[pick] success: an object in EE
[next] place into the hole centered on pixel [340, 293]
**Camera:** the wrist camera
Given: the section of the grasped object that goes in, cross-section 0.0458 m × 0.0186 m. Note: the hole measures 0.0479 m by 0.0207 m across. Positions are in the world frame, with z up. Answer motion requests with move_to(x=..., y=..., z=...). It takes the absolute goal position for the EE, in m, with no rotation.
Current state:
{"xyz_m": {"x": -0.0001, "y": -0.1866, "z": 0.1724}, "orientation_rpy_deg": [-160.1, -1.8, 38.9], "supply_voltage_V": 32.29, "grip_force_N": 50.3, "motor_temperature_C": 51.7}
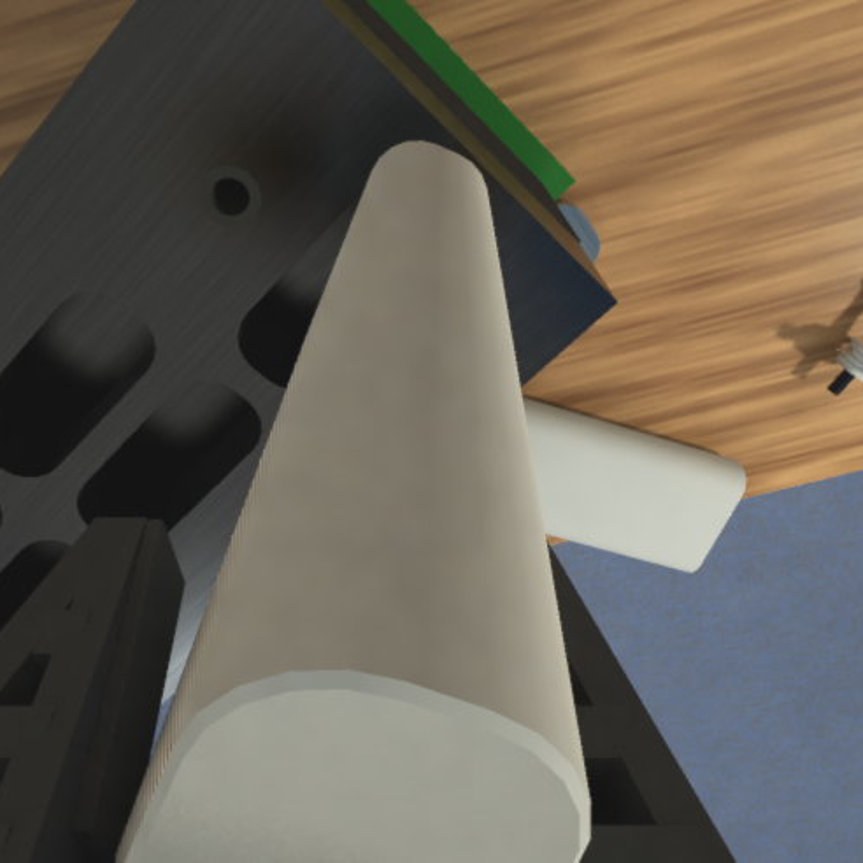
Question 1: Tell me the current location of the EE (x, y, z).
{"x": -0.0001, "y": -0.1866, "z": 0.1724}
